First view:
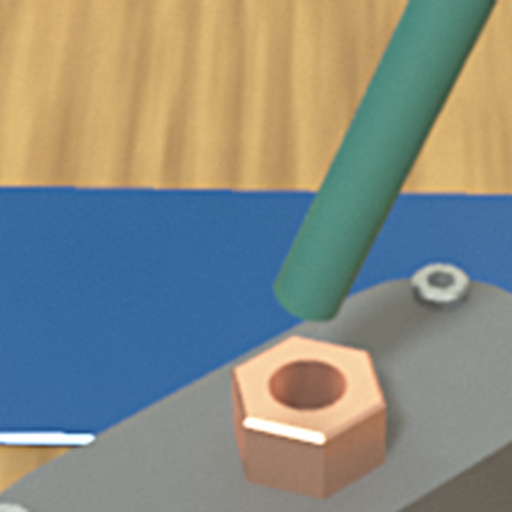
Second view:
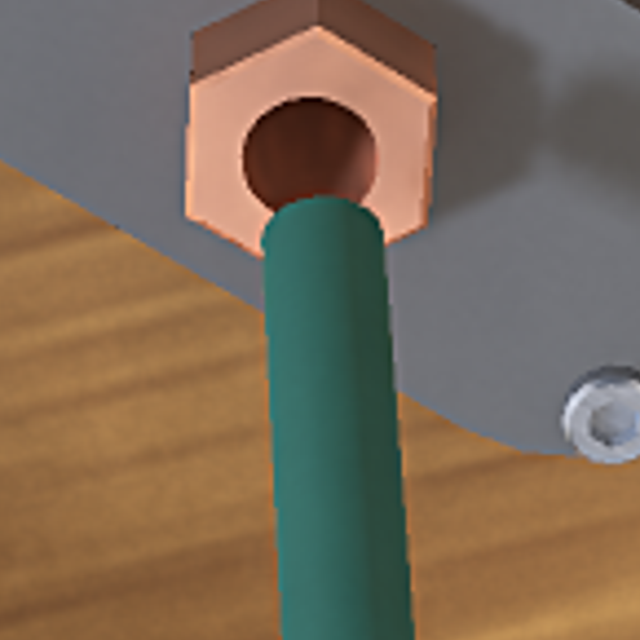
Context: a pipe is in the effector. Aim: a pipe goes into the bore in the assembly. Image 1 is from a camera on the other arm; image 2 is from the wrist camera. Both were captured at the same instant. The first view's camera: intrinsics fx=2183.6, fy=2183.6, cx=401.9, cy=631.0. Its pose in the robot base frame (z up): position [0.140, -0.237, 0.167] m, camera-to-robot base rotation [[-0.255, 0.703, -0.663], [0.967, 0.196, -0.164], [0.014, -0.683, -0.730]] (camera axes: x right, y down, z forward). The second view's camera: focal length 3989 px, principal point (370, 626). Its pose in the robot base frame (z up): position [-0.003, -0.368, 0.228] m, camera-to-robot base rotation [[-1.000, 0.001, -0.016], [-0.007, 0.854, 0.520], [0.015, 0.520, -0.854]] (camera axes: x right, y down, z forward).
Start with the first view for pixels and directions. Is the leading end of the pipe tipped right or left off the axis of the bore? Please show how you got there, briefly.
Leading end at (307, 296)
20 mm back along its center line: (394, 120)
If it were straight, that would be at (302, 96)
The difference has a component of 90.8 px right
At about 12.55 px/mm, that's 90.8 / 12.55 = 7.2 mm
Its rear end leans asin(7.2 / 20) = 21° that way, so its leading end points left
Answer: left
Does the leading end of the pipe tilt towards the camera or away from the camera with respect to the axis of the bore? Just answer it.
away
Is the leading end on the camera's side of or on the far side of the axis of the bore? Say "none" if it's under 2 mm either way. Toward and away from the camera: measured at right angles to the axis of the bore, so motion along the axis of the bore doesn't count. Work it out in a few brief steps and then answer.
The first view: leading end at (307, 296), bore at (307, 384)
The second view: leading end at (322, 239), bore at (310, 160)
Let g be the gap along the axis, d the offset away from the first view's camera, and s the offset to the right in the first view
s ≈ 0.1 mm
In the first view it looks 7.6 mm out along the axis: 0.76 g + 0.65 d = 7.6
In the second view it looks 0.6 mm across the axis (right is positive): 0.96 d + 0.29 s = 0.6
Solving: g = 9.5 mm, d = 0.6 mm
Answer: none
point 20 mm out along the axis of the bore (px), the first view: (303, 199)
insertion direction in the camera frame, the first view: [-0.01, 0.68, 0.73]
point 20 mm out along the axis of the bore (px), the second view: (310, 337)
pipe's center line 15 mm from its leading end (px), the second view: (337, 472)
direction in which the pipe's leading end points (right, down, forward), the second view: [-0.05, -0.80, 0.60]
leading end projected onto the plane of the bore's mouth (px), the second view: (321, 159)
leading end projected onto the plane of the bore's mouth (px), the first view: (309, 380)
